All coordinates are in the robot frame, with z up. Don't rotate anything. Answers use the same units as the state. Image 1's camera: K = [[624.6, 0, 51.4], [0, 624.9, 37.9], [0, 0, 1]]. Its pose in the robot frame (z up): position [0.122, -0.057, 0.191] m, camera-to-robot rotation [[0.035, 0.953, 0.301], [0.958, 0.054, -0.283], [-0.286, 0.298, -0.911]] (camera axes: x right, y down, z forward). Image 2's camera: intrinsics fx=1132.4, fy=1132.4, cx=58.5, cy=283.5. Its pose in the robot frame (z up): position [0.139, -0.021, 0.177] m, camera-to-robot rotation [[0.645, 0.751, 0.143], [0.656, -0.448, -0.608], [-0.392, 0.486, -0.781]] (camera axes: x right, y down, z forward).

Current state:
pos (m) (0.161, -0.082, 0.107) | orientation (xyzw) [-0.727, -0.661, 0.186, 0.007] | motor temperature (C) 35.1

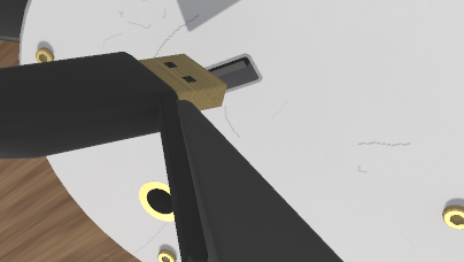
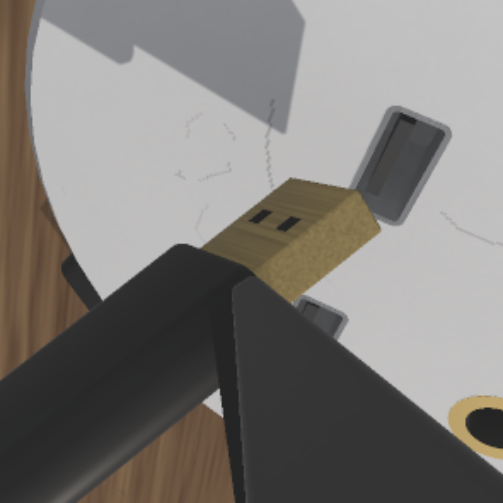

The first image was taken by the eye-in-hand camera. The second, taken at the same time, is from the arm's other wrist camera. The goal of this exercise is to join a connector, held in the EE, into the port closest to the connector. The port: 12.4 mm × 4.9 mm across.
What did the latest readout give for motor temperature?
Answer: 35.1 C
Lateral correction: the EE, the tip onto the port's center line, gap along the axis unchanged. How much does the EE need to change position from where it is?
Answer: (0.003, 0.002, 0.000)
